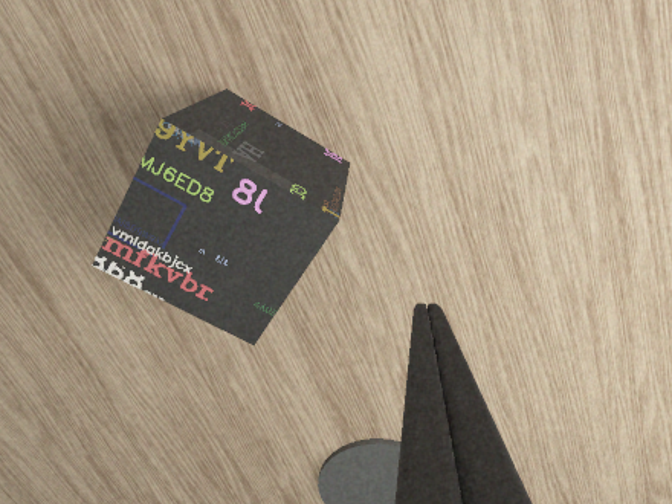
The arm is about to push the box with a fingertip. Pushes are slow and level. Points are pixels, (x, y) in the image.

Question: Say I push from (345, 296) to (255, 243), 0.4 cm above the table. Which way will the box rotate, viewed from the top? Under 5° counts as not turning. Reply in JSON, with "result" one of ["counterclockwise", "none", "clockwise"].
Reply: {"result": "clockwise"}

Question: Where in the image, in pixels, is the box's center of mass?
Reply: (239, 206)

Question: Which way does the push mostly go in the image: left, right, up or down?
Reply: left
